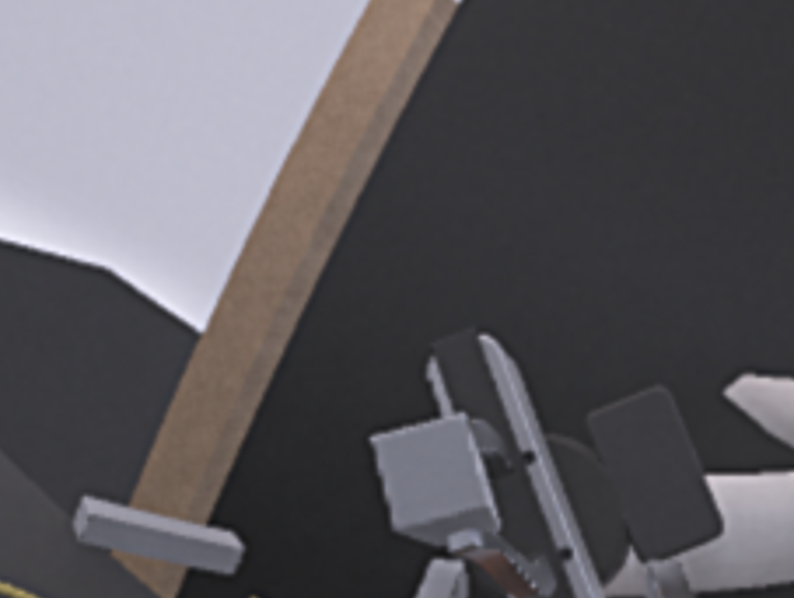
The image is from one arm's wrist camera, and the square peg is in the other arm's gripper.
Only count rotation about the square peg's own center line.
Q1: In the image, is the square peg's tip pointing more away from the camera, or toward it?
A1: Toward

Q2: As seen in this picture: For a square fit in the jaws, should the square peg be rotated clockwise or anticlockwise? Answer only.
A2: Anticlockwise
